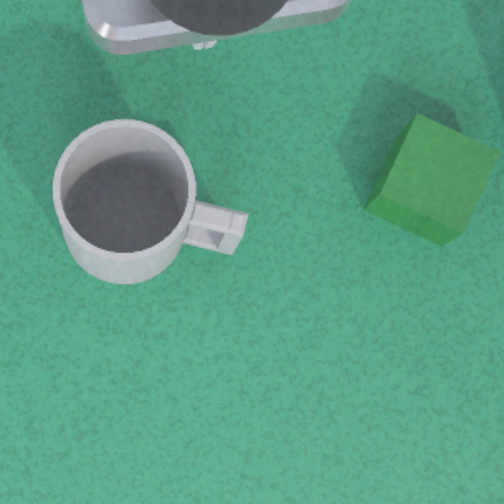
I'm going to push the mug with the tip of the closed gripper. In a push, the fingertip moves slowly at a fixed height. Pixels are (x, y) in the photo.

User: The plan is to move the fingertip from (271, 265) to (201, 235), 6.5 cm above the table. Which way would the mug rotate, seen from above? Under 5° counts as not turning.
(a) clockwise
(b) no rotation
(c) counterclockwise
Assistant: b

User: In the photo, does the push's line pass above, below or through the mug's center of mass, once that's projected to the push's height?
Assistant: Through it

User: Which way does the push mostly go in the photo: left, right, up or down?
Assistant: left
